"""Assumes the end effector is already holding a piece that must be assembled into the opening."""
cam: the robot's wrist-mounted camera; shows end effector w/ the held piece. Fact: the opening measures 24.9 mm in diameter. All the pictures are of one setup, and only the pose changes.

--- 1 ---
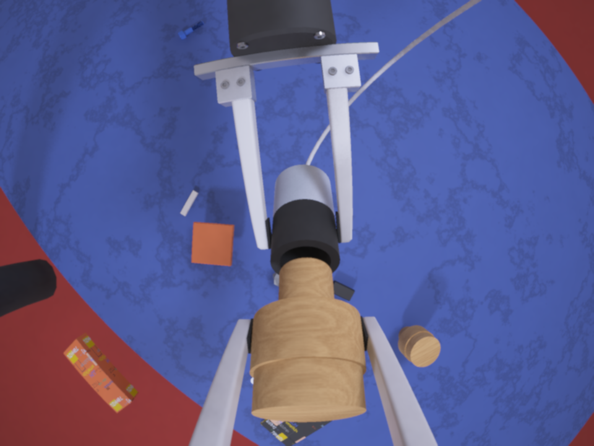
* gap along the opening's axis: 6.0 mm

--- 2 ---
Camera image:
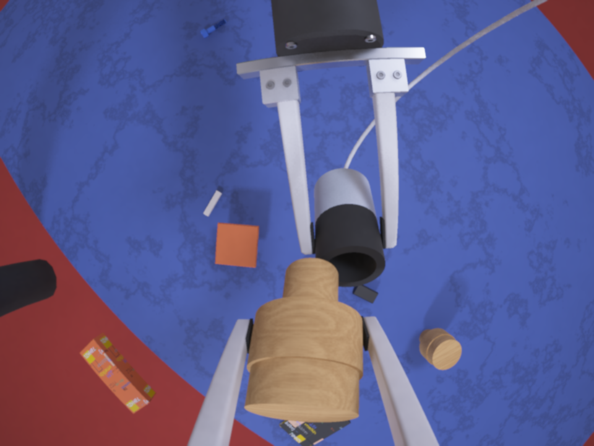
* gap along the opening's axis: 2.6 mm

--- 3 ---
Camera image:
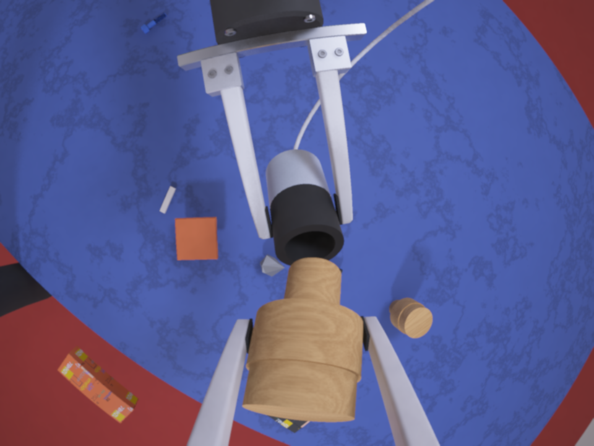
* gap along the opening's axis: 11.9 mm

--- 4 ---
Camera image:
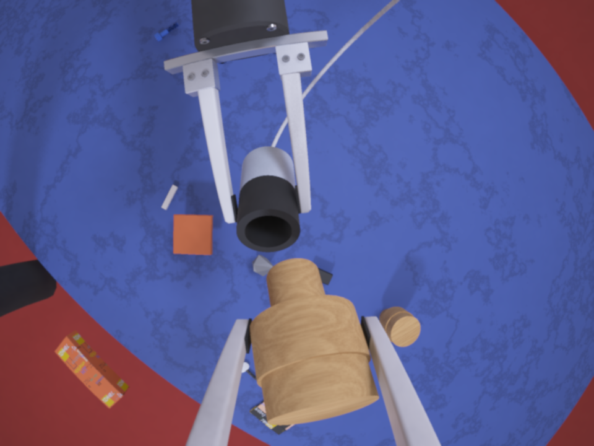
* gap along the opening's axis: 27.1 mm

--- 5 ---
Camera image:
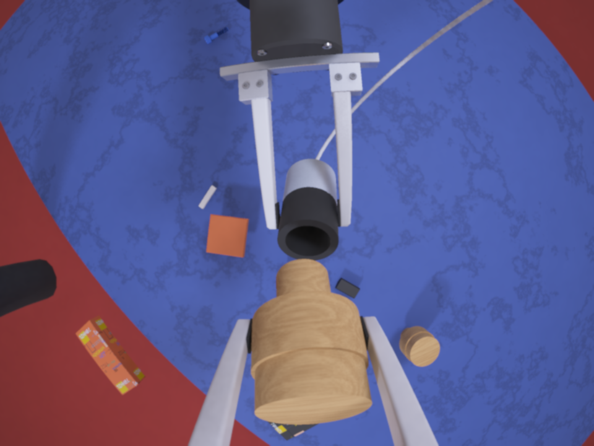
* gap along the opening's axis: 27.2 mm

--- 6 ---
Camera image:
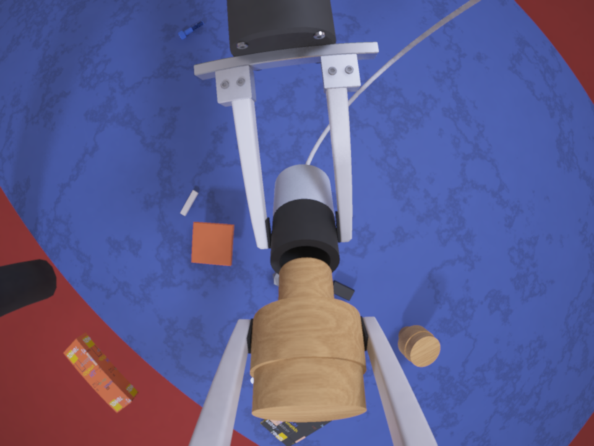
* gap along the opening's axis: 6.3 mm
